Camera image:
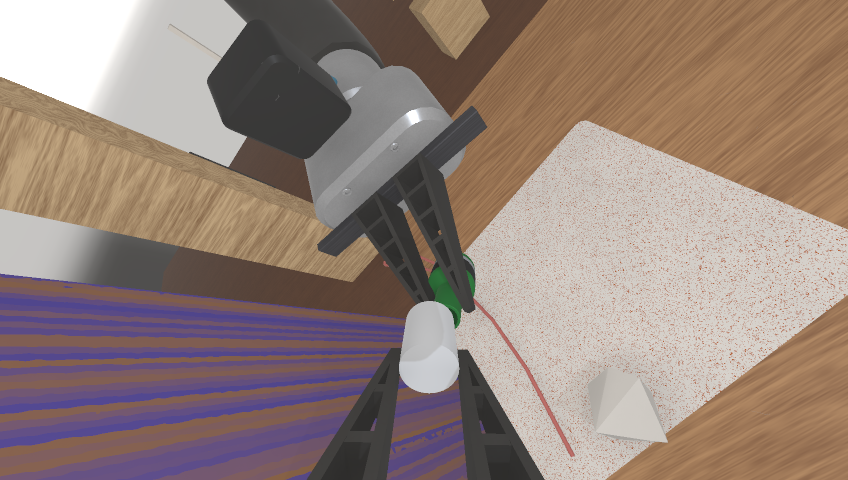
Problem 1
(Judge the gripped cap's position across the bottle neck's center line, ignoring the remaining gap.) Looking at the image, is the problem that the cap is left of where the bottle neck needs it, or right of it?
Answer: It's left of it.
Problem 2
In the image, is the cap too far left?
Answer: Yes
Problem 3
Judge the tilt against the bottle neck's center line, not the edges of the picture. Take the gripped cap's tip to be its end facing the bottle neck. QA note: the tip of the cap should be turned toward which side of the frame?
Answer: Right
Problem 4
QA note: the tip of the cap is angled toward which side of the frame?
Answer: Left
